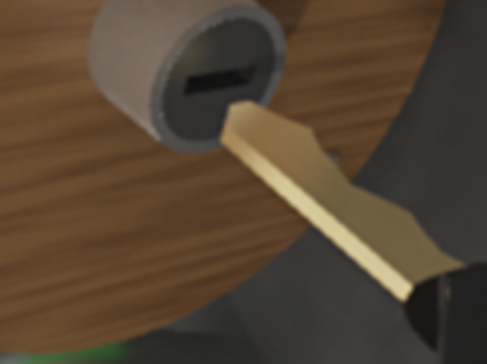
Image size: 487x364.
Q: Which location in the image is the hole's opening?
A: (219, 80)
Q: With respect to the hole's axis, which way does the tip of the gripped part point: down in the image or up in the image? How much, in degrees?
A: Up, 2.1°
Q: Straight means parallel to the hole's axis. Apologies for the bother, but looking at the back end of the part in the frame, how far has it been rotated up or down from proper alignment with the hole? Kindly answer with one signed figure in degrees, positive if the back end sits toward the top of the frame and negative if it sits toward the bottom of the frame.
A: -2.1°
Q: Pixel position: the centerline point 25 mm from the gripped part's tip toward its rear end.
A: (399, 248)
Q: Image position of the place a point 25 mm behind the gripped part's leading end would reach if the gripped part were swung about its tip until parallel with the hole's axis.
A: (402, 239)
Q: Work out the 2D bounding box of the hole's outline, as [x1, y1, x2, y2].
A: [182, 65, 255, 96]
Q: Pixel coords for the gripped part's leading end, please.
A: (238, 111)
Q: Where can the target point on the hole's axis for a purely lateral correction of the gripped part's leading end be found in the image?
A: (251, 105)
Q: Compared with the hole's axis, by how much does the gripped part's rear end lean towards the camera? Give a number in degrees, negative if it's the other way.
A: -1.5
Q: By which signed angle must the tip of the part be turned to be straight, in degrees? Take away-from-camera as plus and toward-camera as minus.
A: +1.5°
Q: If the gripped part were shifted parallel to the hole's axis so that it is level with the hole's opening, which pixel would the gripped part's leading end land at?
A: (206, 85)
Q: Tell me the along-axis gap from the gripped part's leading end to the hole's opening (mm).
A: 5.3 mm
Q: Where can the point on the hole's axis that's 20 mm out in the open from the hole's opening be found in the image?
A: (345, 178)
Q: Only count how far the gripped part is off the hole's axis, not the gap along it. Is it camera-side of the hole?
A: Yes.
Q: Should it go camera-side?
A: No.
